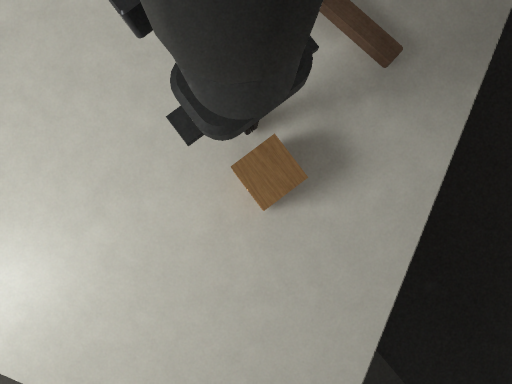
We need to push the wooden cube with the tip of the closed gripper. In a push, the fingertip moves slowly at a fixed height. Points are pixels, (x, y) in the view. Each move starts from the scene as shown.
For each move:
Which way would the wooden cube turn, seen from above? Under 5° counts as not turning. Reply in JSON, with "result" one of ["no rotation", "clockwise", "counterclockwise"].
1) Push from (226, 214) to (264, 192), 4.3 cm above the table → {"result": "counterclockwise"}
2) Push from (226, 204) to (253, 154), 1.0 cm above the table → {"result": "clockwise"}
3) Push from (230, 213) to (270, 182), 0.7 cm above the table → {"result": "counterclockwise"}
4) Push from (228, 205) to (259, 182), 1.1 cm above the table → {"result": "no rotation"}
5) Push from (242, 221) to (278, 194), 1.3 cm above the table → {"result": "counterclockwise"}
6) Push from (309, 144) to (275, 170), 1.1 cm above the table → {"result": "no rotation"}
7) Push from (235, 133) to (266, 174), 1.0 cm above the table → {"result": "no rotation"}
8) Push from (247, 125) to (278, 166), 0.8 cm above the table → {"result": "clockwise"}
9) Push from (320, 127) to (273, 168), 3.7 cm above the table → {"result": "no rotation"}
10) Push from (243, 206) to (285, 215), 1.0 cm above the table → {"result": "counterclockwise"}
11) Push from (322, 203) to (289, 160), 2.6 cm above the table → {"result": "counterclockwise"}
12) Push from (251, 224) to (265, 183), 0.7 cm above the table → {"result": "counterclockwise"}
